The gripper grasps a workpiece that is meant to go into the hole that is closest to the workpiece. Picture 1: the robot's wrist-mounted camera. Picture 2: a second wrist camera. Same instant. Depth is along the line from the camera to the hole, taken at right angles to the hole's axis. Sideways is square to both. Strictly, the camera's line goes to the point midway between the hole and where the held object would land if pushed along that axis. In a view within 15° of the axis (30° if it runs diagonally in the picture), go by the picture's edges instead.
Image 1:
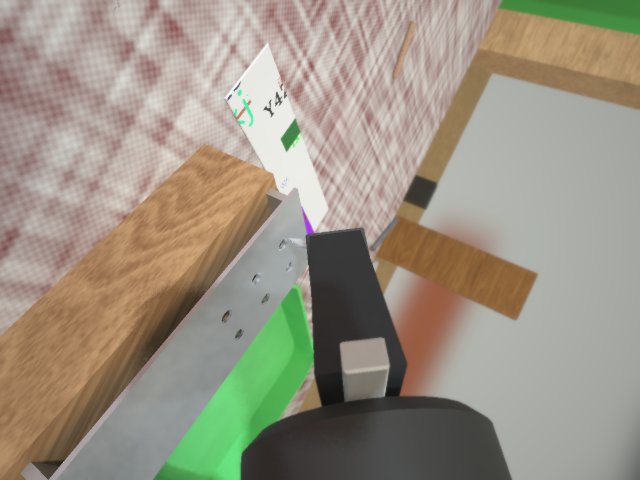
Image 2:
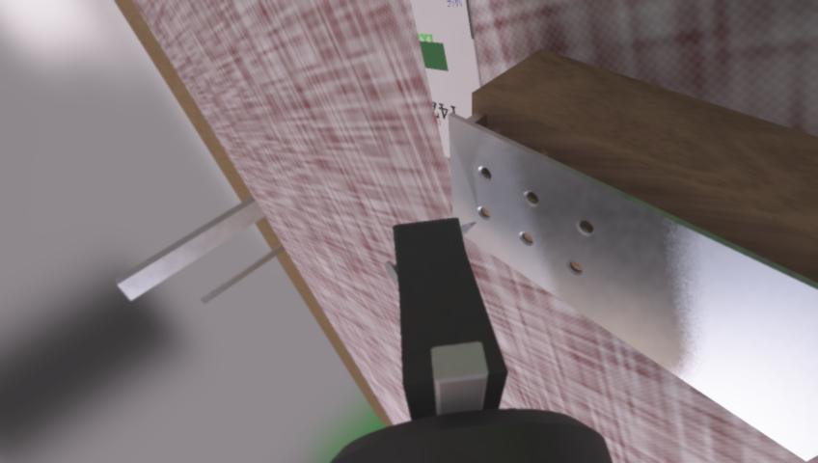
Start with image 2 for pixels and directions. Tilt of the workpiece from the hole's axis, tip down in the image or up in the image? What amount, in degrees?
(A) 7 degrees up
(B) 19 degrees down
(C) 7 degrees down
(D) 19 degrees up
C
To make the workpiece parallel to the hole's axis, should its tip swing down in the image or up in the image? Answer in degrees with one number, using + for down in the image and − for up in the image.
-7
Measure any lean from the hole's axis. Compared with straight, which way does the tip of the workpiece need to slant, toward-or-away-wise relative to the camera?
Away from the camera
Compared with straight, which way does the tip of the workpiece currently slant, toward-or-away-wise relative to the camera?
Toward the camera
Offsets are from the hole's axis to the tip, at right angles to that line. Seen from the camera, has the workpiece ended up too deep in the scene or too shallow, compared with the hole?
Too deep
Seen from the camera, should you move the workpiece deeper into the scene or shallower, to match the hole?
Shallower
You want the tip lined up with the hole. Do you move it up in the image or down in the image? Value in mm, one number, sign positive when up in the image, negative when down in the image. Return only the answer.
0.5
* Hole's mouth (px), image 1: [283, 244]
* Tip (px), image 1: [288, 238]
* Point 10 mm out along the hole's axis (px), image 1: [305, 256]
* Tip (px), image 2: [475, 222]
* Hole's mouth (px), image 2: [483, 213]
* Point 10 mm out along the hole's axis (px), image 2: [462, 230]
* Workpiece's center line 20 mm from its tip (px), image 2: [426, 251]
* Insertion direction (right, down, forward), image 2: [0.72, -0.55, 0.41]
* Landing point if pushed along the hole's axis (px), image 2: [479, 218]
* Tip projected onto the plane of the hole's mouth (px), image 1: [283, 236]
